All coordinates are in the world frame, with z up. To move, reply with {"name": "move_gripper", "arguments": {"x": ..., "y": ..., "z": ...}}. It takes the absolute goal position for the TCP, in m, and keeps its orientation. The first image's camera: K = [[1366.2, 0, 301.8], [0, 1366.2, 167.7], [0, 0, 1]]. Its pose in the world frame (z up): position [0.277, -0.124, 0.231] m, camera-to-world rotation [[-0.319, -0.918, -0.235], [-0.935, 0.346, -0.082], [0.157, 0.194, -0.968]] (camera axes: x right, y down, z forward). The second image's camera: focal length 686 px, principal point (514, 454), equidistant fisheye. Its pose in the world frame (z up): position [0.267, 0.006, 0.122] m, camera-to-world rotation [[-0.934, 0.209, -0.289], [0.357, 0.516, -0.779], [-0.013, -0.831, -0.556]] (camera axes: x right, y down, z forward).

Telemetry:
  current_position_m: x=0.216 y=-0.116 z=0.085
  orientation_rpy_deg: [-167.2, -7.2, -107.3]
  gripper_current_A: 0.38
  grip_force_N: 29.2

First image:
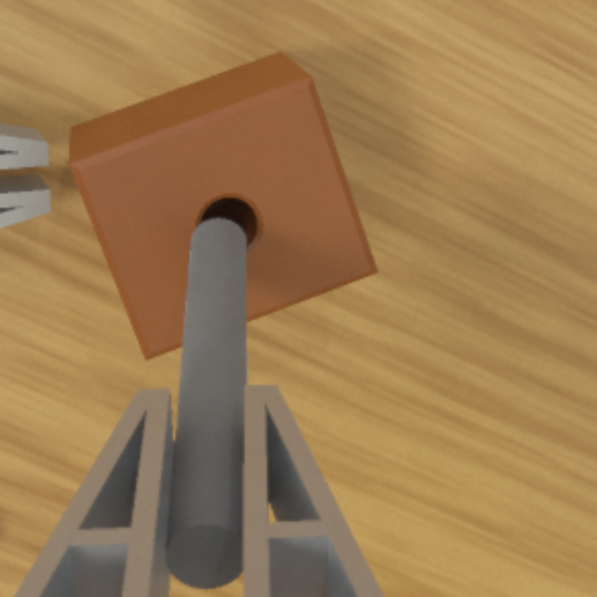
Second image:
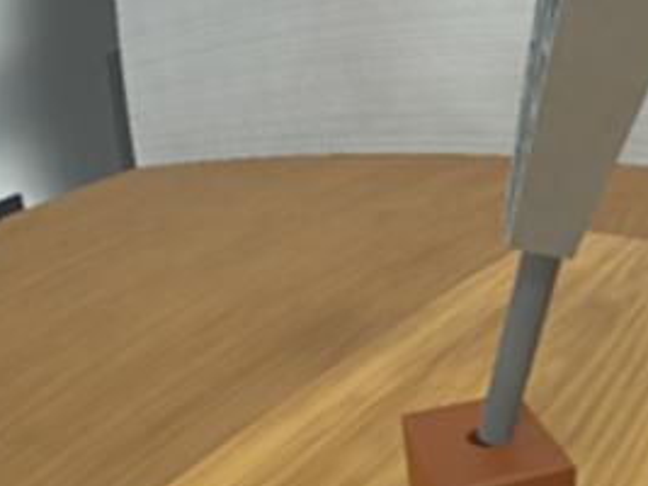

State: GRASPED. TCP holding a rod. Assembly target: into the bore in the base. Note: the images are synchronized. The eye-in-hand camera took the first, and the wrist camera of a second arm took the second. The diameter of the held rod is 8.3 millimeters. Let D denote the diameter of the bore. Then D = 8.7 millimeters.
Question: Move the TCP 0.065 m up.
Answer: {"name": "move_gripper", "arguments": {"x": 0.216, "y": -0.116, "z": 0.150}}
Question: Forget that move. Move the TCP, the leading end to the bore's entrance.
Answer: {"name": "move_gripper", "arguments": {"x": 0.218, "y": -0.118, "z": 0.084}}
